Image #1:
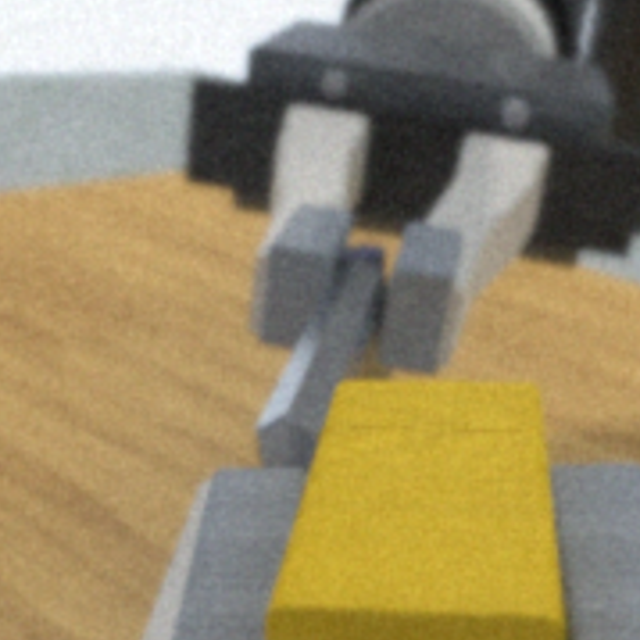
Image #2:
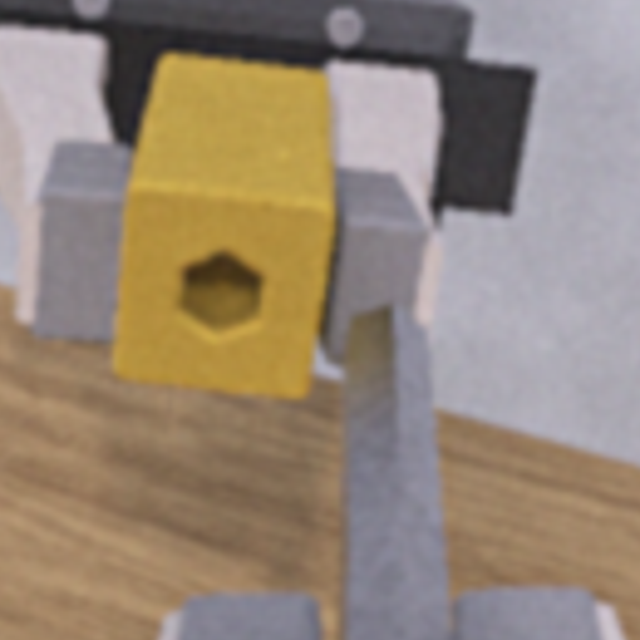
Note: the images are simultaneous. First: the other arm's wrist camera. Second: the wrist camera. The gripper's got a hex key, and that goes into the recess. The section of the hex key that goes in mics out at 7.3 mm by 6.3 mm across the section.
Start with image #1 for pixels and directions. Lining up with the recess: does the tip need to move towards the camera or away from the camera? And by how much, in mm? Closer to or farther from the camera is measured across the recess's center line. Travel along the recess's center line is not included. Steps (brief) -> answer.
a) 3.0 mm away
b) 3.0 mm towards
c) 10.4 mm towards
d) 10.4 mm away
Image #1: tip at (289, 450), recess at (437, 477)
Image #2: tip at (385, 339), recess at (220, 297)
Let g be the gap along the axis, d the offset away from image #1's camera, and s the offset to the right in image #1
s ≈ -13.4 mm
In image #1 it looks 1.3 mm out along the axis: 0.46 g - 0.88 d - 0.13 s = 1.3
In image #2 it looks 2.0 mm out along the axis: 0.43 g + 0.88 d + 0.2 s = 2.0
Solving: g = 4.8 mm, d = 3.0 mm
Answer: b
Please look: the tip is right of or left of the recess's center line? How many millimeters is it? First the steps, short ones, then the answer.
Tip at (289, 450), recess at (437, 477)
Gap along the axis ≈ 4.7 mm
Pushed straight in, it lands at (281, 473)
Its miss has a component of 153.0 px left
Scale that way ≈ 11.41 px/mm
Offset = 153.0 / 11.41 = 13.4 mm
Answer: left, 13.4 mm
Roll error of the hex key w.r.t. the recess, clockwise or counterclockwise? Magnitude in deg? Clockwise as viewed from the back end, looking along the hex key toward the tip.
clockwise, 2°
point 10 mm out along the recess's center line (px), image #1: (441, 429)
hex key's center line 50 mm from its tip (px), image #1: (359, 282)
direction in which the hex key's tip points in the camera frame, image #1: [-0.15, 0.43, -0.89]
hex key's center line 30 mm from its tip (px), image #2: (390, 544)
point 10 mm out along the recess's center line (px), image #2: (215, 351)
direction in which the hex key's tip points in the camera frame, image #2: [0.06, -0.53, 0.84]
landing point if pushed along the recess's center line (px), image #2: (382, 314)
